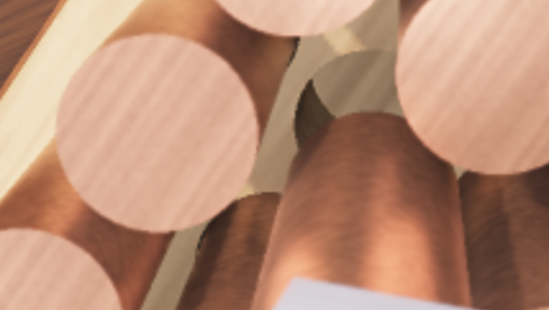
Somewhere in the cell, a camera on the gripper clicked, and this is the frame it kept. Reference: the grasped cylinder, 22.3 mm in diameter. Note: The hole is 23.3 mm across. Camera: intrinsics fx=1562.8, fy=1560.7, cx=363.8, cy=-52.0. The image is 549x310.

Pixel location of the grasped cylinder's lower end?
(371, 195)
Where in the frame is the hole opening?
(371, 125)
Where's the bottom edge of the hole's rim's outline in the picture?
(371, 200)
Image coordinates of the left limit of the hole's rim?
(294, 124)
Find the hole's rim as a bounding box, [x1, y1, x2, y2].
[294, 49, 449, 200]
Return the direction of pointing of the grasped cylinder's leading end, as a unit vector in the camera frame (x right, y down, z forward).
[0.03, -0.15, 0.99]
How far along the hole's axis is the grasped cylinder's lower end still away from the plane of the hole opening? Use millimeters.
Can't tell exactly from nearly end-on: probably 13 to 37 mm. A side view would help.
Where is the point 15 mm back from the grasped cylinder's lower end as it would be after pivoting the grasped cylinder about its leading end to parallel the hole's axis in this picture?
(368, 234)
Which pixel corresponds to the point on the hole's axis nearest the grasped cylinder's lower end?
(365, 194)
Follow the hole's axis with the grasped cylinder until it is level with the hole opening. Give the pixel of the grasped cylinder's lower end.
(377, 126)
